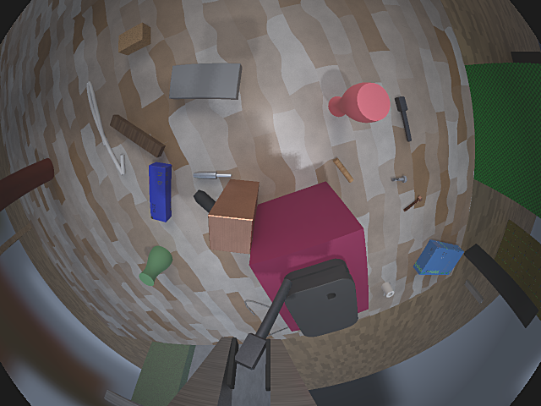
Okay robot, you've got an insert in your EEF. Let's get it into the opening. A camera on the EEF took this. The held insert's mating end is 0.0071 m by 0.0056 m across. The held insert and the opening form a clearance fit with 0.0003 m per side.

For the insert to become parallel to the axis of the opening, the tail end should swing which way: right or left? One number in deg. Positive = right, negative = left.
27
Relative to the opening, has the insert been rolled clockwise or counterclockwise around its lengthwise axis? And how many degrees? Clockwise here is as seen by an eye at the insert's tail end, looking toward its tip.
Unclear from this view: somewhere between 55° clockwise and 13° clockwise. I'd look again from closer, or from another side.
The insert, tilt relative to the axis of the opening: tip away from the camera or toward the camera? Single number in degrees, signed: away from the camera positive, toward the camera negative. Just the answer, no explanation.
-6
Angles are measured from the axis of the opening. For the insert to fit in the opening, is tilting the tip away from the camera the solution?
Yes
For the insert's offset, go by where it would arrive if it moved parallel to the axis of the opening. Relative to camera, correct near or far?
Far
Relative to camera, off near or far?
Near
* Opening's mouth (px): [330, 296]
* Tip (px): [287, 281]
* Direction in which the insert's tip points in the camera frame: [0.41, -0.55, 0.73]
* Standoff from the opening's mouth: 2.4 mm
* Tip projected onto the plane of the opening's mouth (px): [287, 278]
